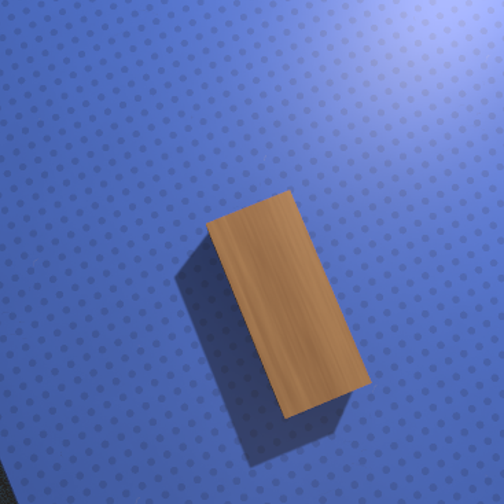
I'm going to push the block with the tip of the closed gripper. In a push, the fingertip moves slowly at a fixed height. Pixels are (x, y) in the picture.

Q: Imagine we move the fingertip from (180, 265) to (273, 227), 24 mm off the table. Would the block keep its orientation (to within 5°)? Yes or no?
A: No
